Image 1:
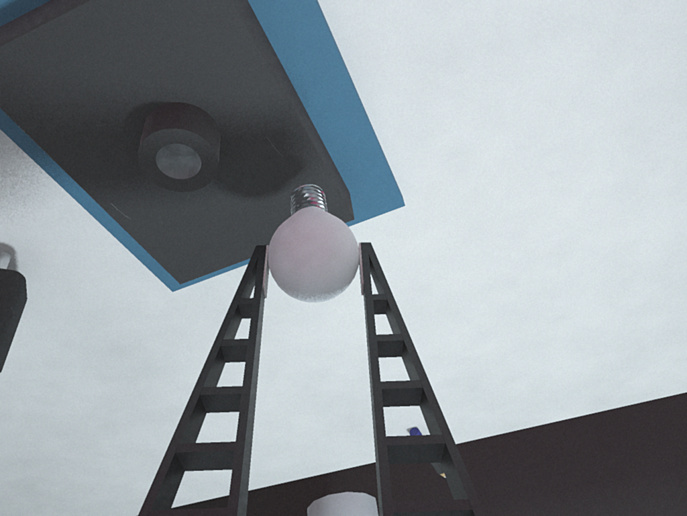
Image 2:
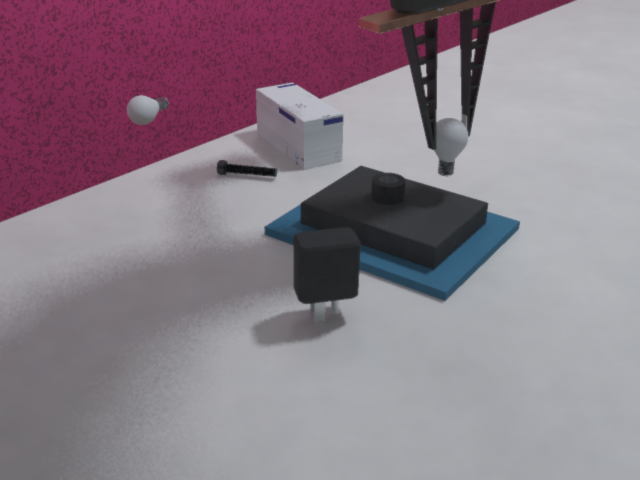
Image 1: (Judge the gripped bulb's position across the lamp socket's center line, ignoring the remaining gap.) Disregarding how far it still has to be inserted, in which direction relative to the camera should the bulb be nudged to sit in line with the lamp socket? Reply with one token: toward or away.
toward

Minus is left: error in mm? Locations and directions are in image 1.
41.0 mm

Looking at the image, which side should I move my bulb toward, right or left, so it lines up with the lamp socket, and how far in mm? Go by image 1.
Left, 41.0 mm

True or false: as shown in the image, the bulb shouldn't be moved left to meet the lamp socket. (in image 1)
False
